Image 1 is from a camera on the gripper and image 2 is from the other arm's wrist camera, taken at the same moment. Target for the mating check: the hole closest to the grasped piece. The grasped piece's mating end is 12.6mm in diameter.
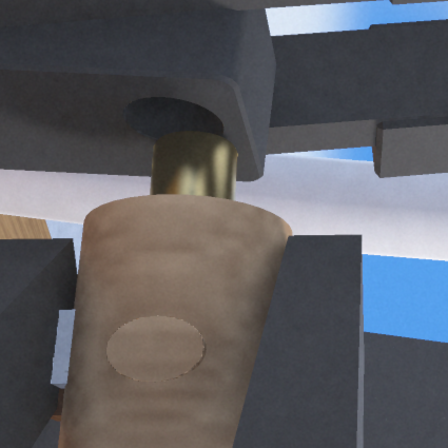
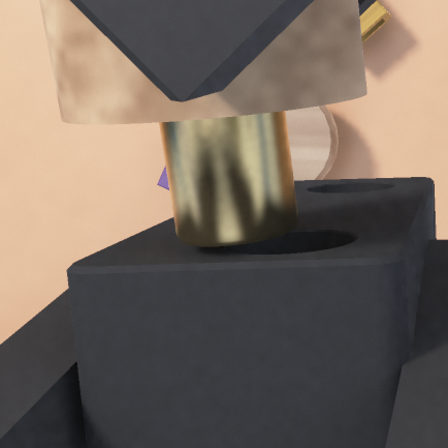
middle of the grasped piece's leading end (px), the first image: (196, 148)
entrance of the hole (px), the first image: (173, 122)
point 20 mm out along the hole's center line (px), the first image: (152, 248)
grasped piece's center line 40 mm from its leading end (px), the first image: (178, 414)
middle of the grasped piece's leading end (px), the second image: (239, 231)
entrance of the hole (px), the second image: (290, 241)
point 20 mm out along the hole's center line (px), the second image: (278, 57)
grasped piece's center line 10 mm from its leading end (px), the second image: (226, 139)
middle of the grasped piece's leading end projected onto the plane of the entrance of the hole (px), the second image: (240, 246)
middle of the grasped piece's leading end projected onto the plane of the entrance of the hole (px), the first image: (197, 138)
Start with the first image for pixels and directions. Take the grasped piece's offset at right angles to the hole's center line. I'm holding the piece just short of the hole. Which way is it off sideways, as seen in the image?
Right.
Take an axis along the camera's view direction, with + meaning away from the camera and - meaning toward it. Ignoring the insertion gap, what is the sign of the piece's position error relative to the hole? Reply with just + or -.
+
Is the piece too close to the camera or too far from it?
Too far
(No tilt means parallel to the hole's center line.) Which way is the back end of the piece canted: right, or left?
It's canted right.
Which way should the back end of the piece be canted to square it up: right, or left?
It should be canted left.
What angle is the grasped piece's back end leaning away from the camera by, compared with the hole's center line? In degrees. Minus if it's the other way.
1
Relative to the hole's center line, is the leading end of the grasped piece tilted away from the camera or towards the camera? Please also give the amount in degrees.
towards, 1°
